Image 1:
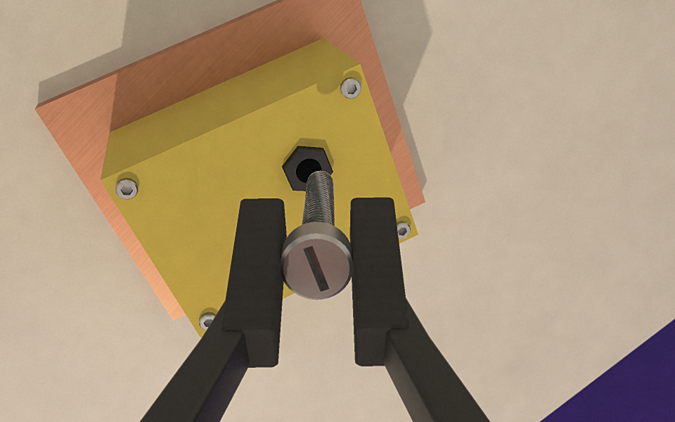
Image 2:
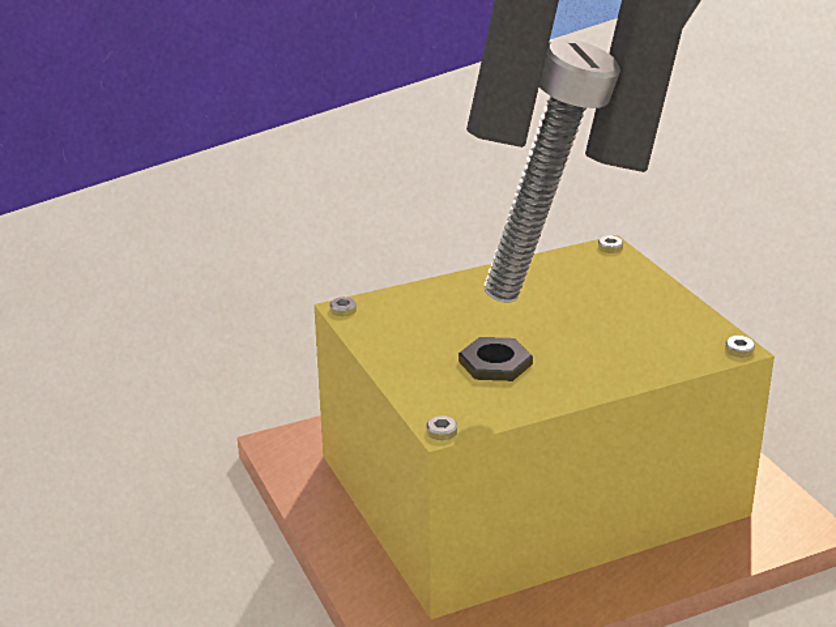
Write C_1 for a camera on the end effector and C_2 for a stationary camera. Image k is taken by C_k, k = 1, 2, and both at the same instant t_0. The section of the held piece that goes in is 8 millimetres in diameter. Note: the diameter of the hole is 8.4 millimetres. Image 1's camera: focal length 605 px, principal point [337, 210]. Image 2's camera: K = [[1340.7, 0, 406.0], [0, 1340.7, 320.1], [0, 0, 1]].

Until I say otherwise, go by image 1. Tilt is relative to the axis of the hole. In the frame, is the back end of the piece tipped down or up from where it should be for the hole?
up
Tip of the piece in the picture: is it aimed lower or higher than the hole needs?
lower
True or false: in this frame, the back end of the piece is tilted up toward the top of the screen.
True
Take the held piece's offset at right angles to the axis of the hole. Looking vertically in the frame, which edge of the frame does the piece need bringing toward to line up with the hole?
The bottom edge
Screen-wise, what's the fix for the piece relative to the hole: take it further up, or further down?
Take it further down on the screen.
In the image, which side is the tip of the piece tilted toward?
Right
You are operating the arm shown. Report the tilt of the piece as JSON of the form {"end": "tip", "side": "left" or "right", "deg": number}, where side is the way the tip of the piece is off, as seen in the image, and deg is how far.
{"end": "tip", "side": "right", "deg": 15}
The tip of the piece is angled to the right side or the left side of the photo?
It is angled to the right side.
